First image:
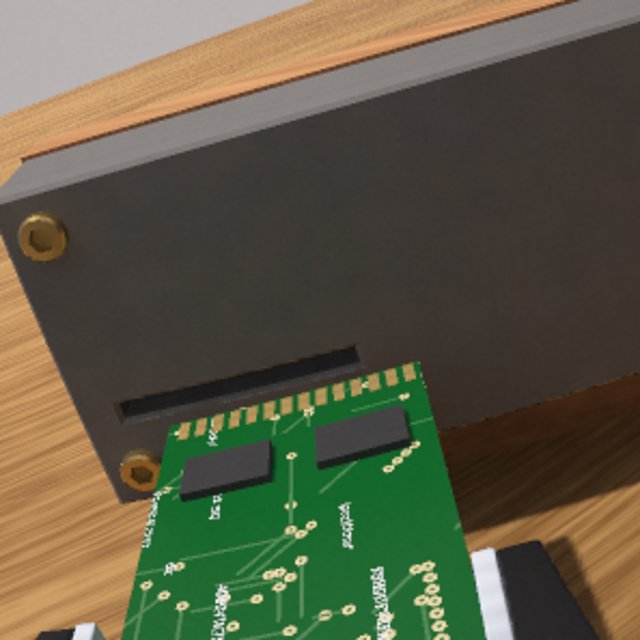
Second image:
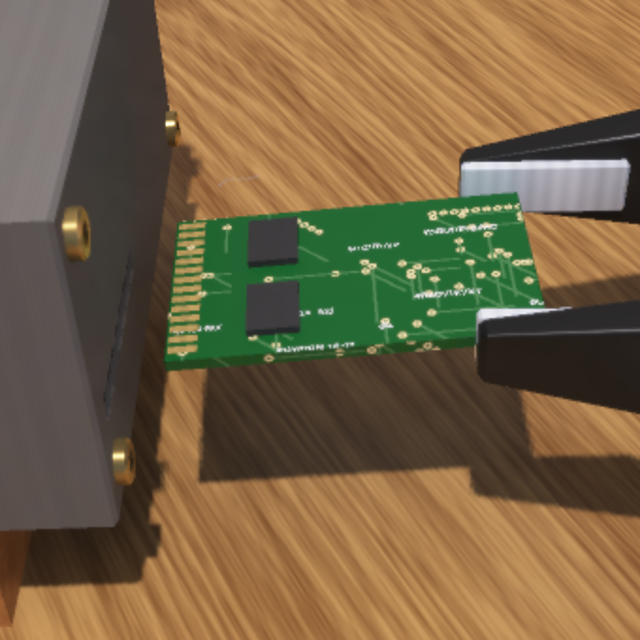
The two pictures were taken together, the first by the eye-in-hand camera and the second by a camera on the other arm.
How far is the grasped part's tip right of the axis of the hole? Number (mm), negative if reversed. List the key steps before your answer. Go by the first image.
Tip at (294, 400), hole at (236, 386)
Gap along the axis ≈ 5.9 mm
Pushed straight in, it lands at (294, 374)
Its miss has a component of 57.0 px right
Scale that way ≈ 8.42 px/mm
Offset = 57.0 / 8.42 = 6.8 mm
Answer: 6.8
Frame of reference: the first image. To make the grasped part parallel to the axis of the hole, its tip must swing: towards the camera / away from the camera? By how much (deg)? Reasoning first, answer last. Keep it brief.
If it were straight, the grasped part would be seen about 32° from end-on
It's seen about 30° from end-on
Its tail end leans 32 - 30 = 2° towards the camera, so its tip points away from the camera
Answer: Towards, 2 degrees
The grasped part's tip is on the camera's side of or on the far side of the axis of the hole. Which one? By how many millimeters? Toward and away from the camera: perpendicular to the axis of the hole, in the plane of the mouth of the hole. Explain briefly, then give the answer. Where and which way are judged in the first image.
The first image: tip at (294, 400), hole at (236, 386)
The second image: tip at (171, 292), hole at (119, 327)
Let g be the gap along the axis, d the offset away from the first image's camera, and s the offset to the right in the first image
s ≈ 6.8 mm
In the first image it looks 0.8 mm out along the axis: 0.52 g + 0.85 d - 0.05 s = 0.8
In the second image it looks 6.8 mm out along the axis: 0.98 g + 0.05 d + 0.17 s = 6.8
Solving: g = 5.9 mm, d = -2.3 mm
Answer: Camera's side, 2.3 mm
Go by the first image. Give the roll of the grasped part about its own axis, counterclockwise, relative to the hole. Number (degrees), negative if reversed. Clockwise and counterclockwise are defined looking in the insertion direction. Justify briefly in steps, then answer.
Across its tip, its midline runs from (172, 430) to (419, 365)
Matched to the hole, that would run from (172, 429) to (420, 366)
So it's rolled about 1° counterclockwise
Answer: 1
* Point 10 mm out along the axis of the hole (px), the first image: (230, 432)
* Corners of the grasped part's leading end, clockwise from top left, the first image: (170, 425), (418, 359), (421, 371), (175, 436)
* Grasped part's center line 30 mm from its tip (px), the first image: (293, 571)
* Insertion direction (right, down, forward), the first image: [0.01, -0.26, 0.97]
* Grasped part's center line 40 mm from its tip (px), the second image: (484, 265)
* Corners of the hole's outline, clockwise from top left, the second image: (130, 250), (133, 264), (107, 415), (104, 400)
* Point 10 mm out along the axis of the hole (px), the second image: (199, 324)
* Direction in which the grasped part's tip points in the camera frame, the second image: [-0.99, 0.08, 0.08]
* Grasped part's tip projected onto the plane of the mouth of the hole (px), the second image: (126, 294)
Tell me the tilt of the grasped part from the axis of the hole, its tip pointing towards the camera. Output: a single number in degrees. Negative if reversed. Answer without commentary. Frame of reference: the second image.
0
